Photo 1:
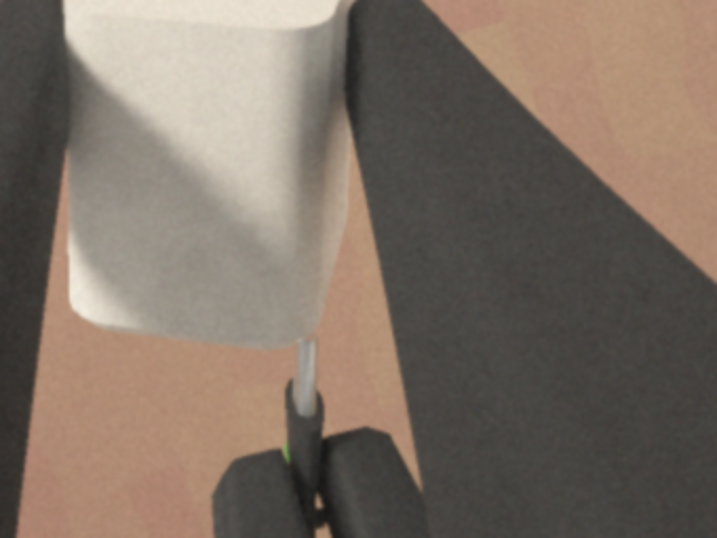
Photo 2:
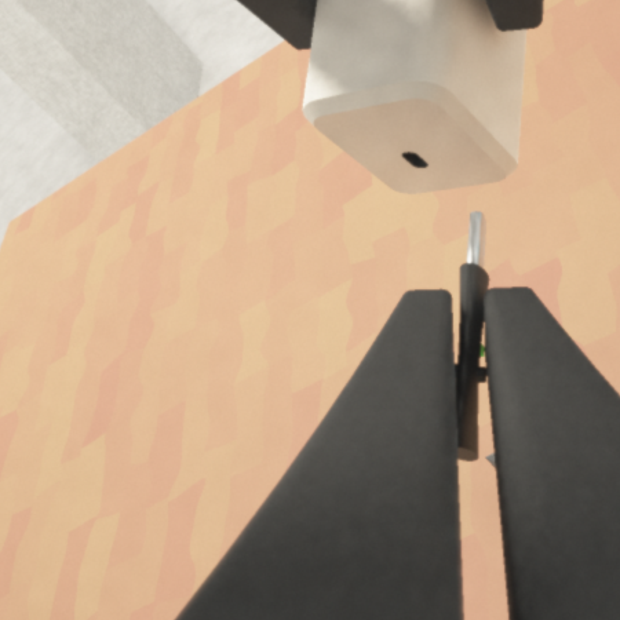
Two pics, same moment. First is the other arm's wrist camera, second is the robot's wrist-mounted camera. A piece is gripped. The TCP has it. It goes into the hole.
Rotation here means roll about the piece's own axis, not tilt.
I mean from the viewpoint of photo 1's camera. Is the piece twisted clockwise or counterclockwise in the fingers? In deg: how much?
Clockwise, 10°

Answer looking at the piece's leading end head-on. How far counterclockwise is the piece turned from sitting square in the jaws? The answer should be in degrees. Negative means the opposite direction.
-10

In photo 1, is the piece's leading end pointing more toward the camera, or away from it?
Toward

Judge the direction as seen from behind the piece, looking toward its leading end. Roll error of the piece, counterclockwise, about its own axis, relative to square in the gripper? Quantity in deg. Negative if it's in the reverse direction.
10
